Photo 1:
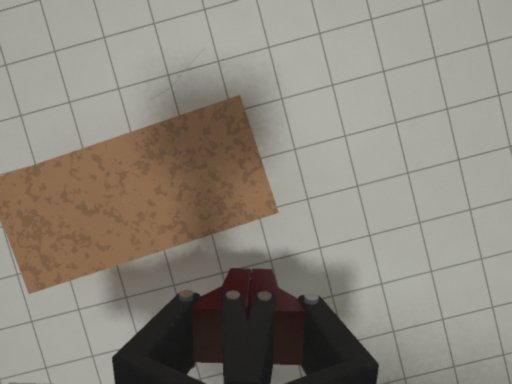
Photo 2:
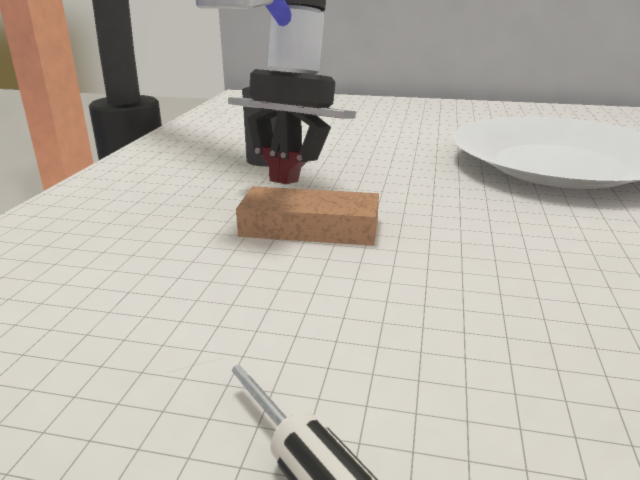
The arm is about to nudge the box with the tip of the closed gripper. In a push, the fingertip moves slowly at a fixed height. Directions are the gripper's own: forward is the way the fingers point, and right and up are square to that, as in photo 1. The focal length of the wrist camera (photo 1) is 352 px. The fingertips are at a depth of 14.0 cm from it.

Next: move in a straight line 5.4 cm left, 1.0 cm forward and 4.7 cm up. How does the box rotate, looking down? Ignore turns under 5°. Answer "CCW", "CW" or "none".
CCW

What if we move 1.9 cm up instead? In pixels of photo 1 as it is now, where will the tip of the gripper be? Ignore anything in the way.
(251, 247)

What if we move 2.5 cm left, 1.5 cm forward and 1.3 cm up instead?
(193, 245)
